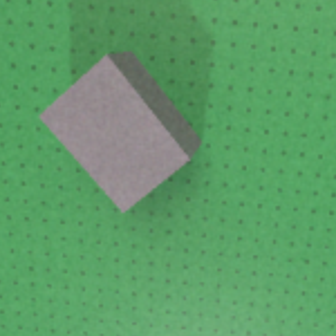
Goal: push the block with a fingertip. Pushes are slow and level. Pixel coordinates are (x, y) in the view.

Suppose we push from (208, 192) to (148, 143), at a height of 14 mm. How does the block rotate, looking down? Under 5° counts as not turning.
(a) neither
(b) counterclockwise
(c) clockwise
a
